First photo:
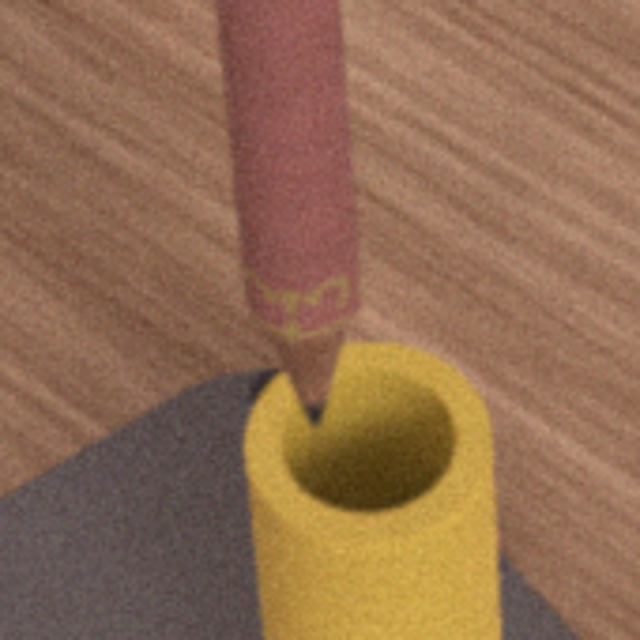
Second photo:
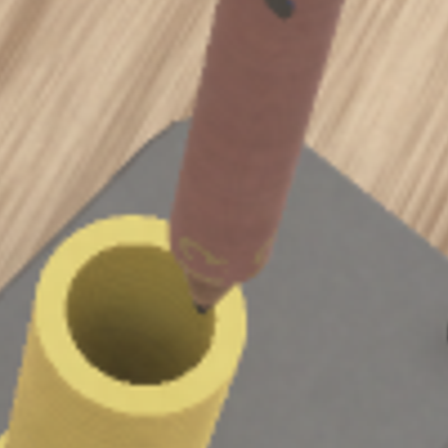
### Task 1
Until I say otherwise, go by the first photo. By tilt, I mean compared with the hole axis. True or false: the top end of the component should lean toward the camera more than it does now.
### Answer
True

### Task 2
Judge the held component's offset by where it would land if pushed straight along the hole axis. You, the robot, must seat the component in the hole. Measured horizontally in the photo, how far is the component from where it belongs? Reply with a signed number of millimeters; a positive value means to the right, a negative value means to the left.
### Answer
-3.3 mm

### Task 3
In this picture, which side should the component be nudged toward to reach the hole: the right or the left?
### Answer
It should be nudged toward the right.

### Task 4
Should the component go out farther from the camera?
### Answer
Yes

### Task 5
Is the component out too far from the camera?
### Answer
No
